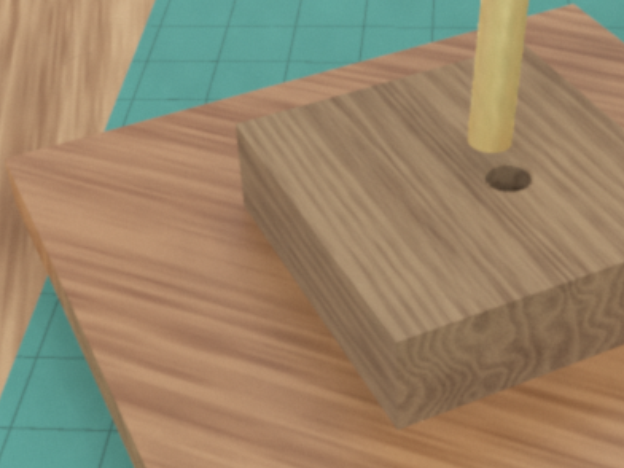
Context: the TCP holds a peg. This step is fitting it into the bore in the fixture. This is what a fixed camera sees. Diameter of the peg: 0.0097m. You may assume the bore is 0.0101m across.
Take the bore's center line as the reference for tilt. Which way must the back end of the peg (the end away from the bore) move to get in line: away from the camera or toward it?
Toward it

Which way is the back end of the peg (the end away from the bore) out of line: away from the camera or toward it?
Away from the camera

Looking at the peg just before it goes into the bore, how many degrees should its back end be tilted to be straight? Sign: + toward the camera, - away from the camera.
+3°

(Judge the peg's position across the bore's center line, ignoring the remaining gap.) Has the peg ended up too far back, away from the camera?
Yes

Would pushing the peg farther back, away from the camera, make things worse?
Yes

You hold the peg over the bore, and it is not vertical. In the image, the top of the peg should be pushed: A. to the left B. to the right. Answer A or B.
A

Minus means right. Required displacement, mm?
-4.5 mm

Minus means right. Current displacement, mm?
4.5 mm

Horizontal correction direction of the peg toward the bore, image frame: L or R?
R
